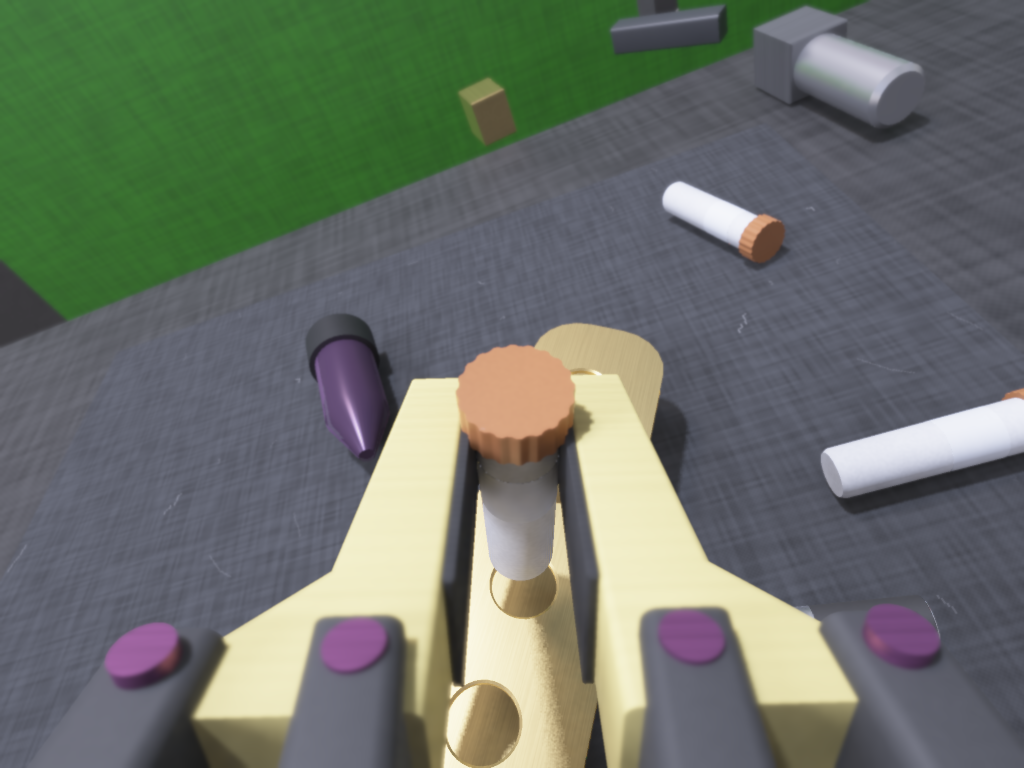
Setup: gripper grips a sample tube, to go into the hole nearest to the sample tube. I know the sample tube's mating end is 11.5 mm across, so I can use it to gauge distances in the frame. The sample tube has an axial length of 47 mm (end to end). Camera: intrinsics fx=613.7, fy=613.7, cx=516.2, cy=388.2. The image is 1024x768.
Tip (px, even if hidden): (520, 551)
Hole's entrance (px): (524, 583)
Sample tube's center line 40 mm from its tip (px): (516, 422)
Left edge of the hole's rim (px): (491, 584)
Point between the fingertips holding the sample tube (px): (516, 419)
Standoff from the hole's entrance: 14.7 mm
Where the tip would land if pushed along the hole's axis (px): (521, 582)
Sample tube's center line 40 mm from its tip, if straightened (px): (517, 422)
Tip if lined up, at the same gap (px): (523, 553)
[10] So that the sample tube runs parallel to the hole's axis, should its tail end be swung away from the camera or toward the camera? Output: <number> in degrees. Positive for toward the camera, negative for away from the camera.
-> 0.0
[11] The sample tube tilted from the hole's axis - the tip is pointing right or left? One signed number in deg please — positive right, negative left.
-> 0.1
